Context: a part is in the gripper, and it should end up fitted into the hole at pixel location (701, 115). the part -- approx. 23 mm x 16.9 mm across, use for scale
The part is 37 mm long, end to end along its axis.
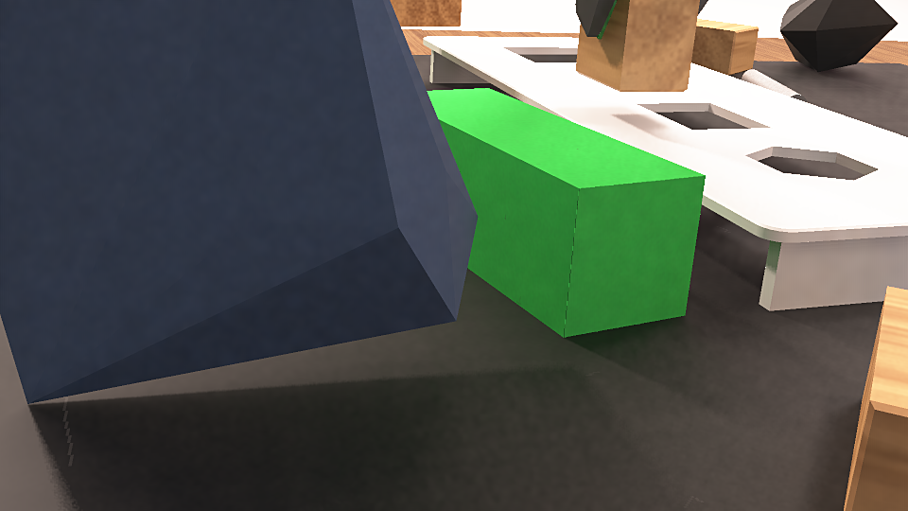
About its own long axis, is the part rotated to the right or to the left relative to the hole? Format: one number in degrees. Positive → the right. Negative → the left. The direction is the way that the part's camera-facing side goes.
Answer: 0.1

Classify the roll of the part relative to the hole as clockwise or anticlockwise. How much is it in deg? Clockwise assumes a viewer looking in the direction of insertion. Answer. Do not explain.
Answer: anticlockwise, 0.1°

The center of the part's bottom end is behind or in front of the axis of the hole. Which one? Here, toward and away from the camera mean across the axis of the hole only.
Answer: in front

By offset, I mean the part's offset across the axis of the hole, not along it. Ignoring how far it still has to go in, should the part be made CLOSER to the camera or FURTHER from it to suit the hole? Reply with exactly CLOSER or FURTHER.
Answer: FURTHER
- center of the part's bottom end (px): (629, 82)
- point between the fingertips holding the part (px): (627, 25)
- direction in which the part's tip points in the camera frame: [-0.06, 0.94, 0.35]
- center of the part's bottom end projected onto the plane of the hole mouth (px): (625, 115)
